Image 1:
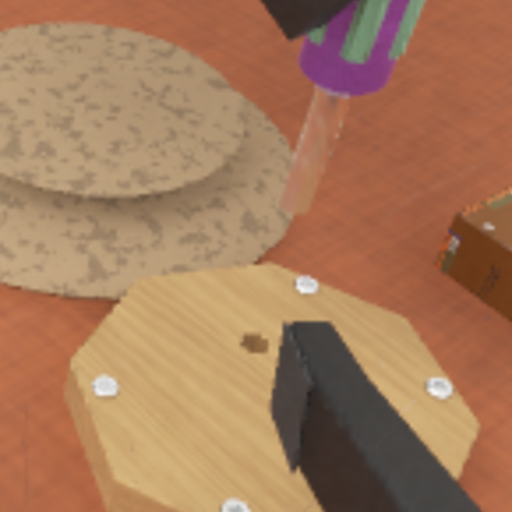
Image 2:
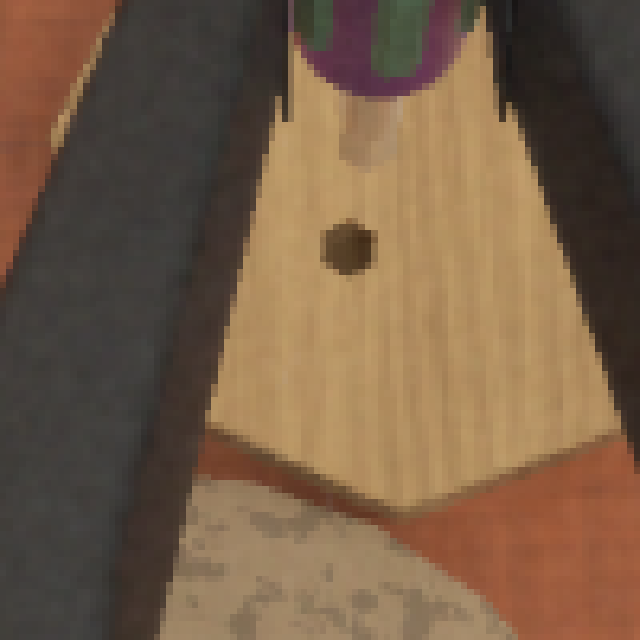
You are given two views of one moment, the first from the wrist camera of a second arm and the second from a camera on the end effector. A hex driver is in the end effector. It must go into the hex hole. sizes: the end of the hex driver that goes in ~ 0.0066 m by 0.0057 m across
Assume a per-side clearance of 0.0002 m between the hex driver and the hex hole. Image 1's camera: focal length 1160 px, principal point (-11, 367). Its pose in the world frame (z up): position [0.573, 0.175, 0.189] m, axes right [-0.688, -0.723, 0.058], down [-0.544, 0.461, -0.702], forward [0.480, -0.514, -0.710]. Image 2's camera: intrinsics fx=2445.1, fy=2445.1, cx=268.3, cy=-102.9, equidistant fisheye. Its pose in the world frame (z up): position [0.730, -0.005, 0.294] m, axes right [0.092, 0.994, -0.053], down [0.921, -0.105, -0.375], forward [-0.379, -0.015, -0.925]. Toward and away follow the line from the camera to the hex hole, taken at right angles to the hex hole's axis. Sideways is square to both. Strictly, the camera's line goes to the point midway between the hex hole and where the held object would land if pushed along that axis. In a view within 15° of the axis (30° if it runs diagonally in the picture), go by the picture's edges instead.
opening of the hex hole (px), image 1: (254, 342)
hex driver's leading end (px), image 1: (294, 205)
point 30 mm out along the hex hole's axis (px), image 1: (287, 238)
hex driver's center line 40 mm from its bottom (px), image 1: (355, 32)
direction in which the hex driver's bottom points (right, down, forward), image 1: [-0.06, 0.63, 0.77]
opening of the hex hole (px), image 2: (347, 248)
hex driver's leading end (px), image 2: (366, 143)
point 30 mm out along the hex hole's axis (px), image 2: (341, 181)
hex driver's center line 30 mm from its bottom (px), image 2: (378, 29)
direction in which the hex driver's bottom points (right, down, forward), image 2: [0.00, 0.44, 0.90]
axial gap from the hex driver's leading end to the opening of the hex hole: 40.3 mm
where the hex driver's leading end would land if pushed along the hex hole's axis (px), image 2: (371, 238)
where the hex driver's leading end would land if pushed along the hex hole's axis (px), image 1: (249, 350)

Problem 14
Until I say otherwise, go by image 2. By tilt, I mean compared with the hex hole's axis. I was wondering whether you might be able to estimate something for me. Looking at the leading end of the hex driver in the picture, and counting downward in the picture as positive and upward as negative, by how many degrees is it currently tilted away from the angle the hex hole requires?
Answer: +4°

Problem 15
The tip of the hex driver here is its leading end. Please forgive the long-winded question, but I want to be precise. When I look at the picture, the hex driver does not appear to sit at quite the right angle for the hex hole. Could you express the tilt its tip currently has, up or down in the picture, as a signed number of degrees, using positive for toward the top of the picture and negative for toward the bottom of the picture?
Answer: -4°

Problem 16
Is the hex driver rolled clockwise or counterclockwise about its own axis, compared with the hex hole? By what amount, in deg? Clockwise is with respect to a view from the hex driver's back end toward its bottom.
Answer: Hard to tell from this view: somewhere between 18° clockwise and 10° counterclockwise. I'd look again from closer, or from another side.

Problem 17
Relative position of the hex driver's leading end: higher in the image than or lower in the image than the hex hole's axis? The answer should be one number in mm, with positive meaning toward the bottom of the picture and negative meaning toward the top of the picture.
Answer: -1.1
